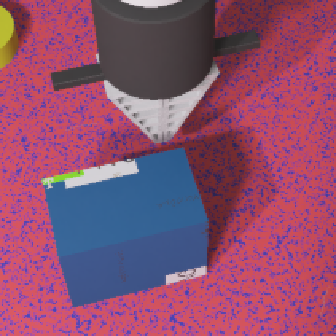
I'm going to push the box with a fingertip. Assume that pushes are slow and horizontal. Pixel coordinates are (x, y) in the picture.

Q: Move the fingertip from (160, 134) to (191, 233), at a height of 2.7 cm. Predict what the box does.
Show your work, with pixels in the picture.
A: In the picture, it goes mostly down.
The center of mass is at (127, 228). Projected to the push's height, it's at (128, 234).
The push's line passes right of the center of mass.
Pushing down, right of the center of mass, turns it clockwise.
Answer: It slides, and turns clockwise by about 45° (seen from above).
